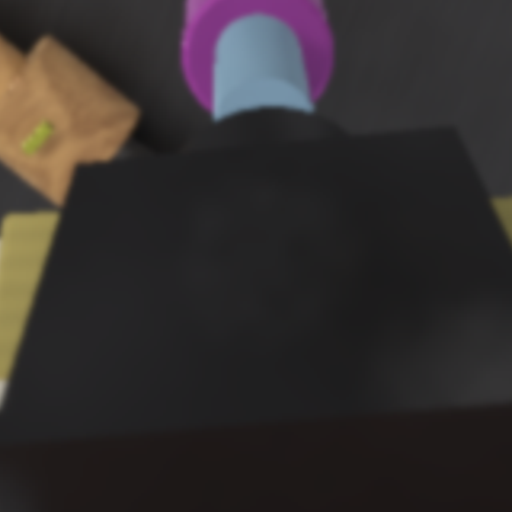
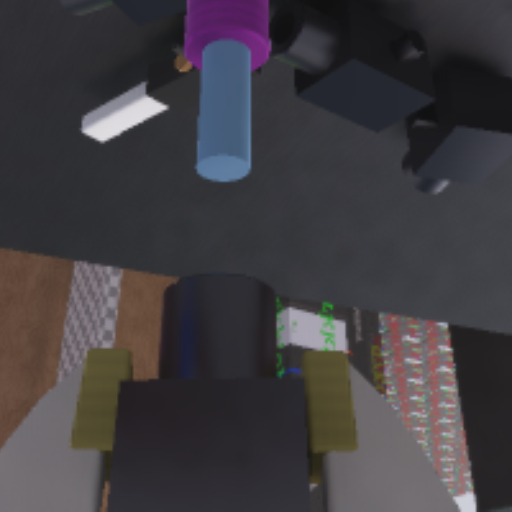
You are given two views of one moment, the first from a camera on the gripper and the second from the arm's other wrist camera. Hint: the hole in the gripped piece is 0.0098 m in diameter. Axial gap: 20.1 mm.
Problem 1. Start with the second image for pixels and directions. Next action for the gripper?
It's lined up and straight, so guide it straight on.
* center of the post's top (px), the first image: (264, 126)
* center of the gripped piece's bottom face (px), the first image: (271, 211)
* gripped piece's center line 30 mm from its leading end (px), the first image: (287, 422)
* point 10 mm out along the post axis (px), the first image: (267, 164)
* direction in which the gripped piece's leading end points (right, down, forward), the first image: [0.03, -0.37, 0.93]
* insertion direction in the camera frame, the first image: [0.02, -0.37, 0.93]
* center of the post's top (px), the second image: (223, 168)
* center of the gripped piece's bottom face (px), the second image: (219, 294)
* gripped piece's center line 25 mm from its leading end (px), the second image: (214, 498)
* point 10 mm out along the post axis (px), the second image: (221, 227)
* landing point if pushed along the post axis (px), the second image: (223, 168)
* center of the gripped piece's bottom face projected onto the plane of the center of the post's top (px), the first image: (264, 125)
